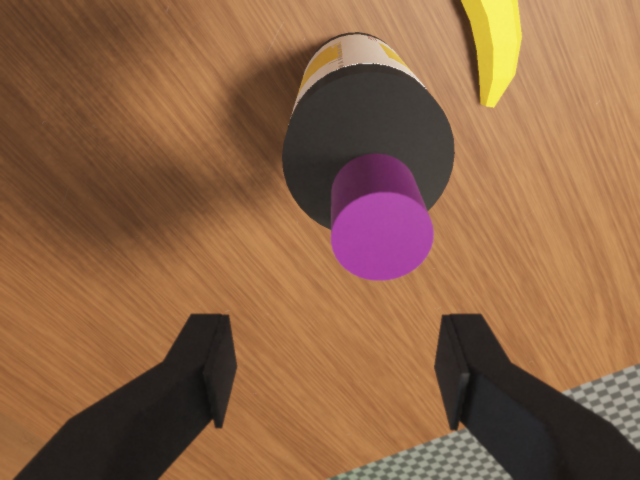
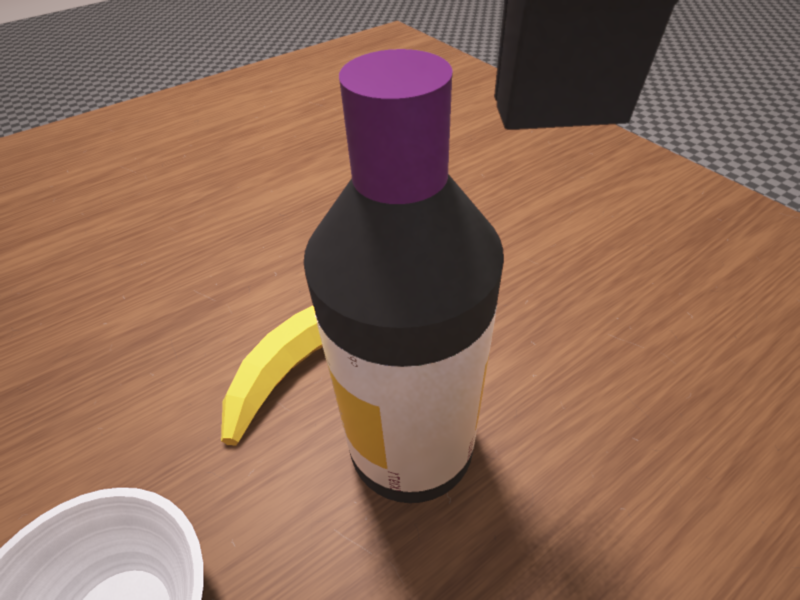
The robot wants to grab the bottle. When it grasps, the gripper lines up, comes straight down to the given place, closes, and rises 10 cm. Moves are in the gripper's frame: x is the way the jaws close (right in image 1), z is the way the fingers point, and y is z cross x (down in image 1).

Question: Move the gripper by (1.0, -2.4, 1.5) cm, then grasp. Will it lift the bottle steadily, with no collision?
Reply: Yes.

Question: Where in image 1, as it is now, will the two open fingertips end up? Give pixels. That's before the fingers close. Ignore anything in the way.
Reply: (269, 240) and (472, 239)

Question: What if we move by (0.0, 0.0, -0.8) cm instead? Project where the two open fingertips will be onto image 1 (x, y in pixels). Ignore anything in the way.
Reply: (228, 361) and (443, 362)

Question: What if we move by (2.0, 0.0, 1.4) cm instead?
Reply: (307, 309) and (495, 309)

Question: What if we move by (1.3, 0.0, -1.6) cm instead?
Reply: (272, 385) and (502, 386)

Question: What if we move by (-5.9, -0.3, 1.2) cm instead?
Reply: (50, 306) and (234, 306)

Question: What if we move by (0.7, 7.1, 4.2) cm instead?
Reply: (286, 394) and (415, 395)

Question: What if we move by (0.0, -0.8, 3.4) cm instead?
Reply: (250, 253) and (419, 252)
